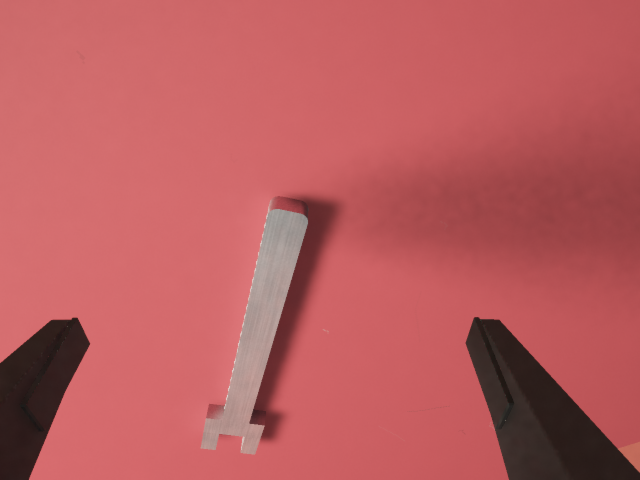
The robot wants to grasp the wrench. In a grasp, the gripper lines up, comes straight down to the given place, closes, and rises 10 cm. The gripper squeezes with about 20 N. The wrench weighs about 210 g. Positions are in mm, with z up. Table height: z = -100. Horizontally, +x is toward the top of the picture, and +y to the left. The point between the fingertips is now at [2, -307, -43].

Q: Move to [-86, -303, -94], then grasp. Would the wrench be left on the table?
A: No
